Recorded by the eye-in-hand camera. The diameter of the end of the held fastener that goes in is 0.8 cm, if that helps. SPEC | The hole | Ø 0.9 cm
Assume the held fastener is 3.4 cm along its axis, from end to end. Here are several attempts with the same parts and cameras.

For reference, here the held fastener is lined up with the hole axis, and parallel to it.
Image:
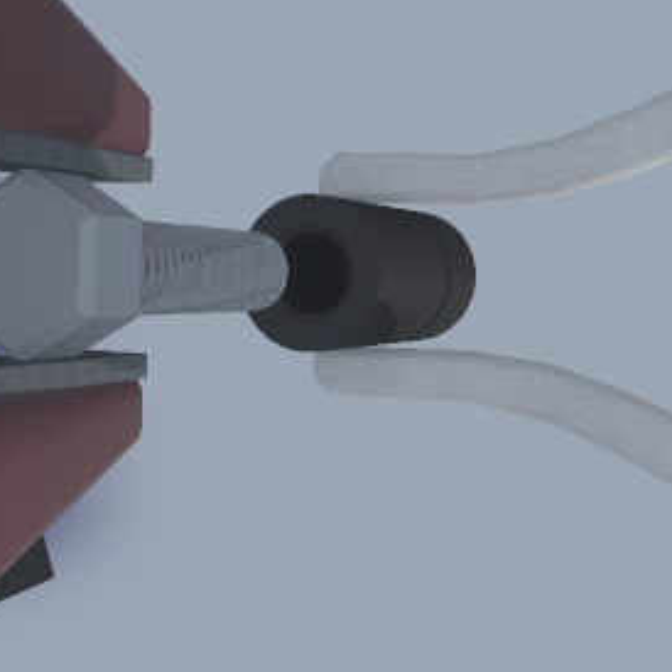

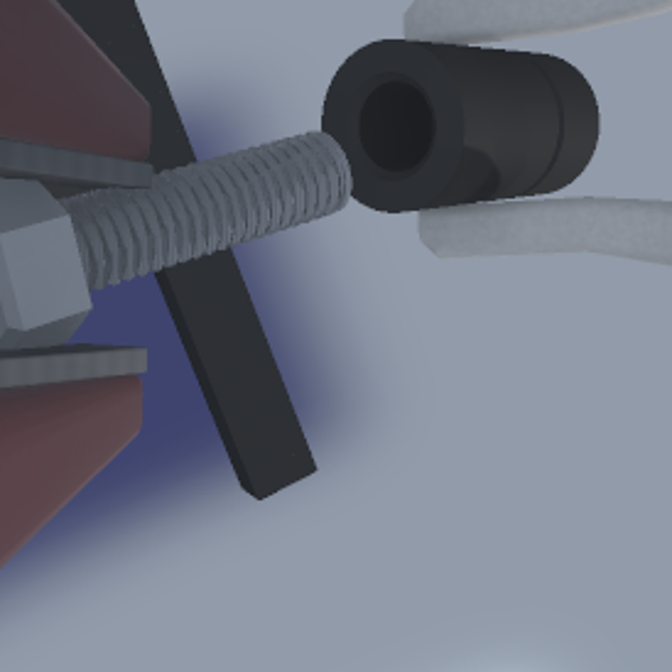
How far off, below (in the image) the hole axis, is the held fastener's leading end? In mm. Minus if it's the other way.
4.0

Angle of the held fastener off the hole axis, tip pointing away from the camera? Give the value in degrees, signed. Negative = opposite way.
-17

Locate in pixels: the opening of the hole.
x=390, y=126

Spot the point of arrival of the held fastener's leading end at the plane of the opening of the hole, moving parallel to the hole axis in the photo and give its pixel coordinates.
x=386, y=167

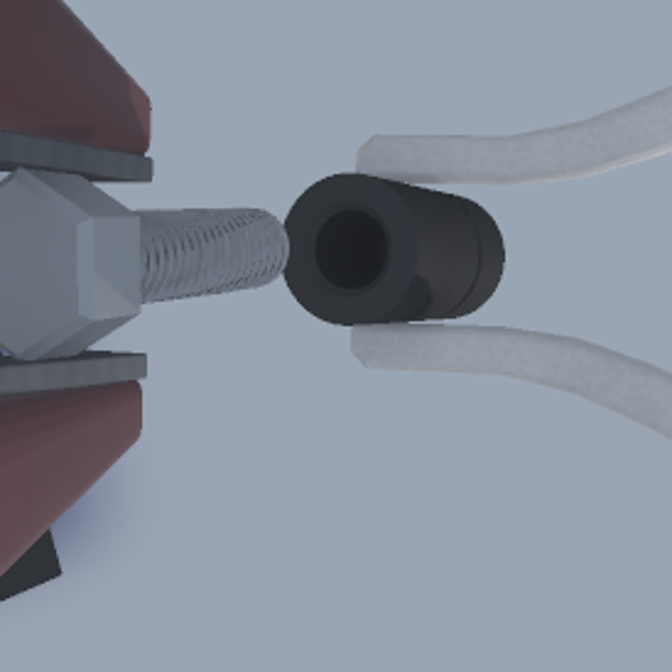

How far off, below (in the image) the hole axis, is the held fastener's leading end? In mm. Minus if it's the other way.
0.5

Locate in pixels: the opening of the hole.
x=347, y=249

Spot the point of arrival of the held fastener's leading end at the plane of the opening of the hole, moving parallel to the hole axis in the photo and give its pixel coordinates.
x=331, y=252
